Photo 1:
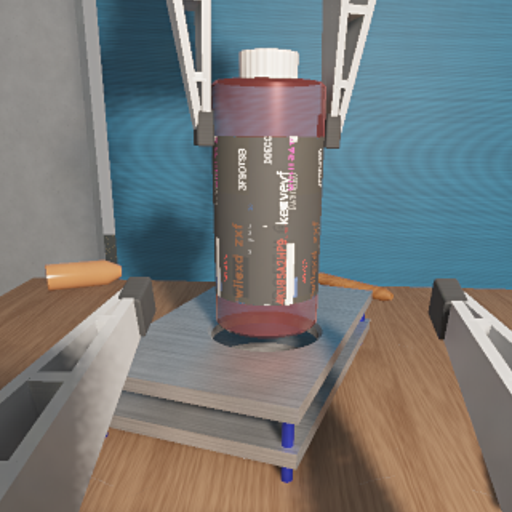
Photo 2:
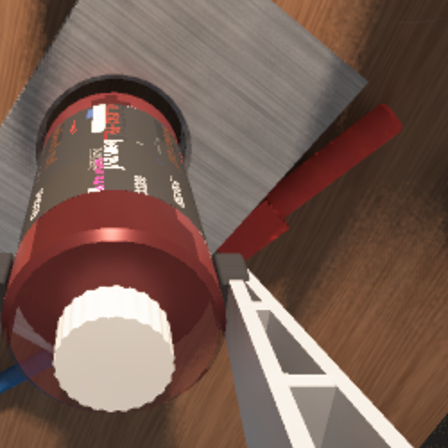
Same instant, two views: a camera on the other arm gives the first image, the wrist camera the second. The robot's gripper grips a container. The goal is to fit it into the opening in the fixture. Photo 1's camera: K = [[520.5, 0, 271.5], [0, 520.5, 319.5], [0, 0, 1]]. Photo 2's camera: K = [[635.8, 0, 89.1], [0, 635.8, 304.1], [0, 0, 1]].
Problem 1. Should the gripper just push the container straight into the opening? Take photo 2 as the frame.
Yes. It's lined up and straight, so push it straight in.
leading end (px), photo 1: (266, 321)
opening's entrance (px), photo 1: (265, 329)
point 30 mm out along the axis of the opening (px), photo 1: (265, 274)
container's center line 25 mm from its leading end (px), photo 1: (266, 275)
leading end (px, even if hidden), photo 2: (110, 161)
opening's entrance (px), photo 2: (113, 154)
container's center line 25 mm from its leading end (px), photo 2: (110, 185)
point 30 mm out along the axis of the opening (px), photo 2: (113, 184)
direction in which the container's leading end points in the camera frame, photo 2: [0.02, -0.54, 0.84]
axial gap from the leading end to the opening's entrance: 4 mm
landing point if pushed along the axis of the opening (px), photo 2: (110, 157)
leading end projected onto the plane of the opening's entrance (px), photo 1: (266, 328)
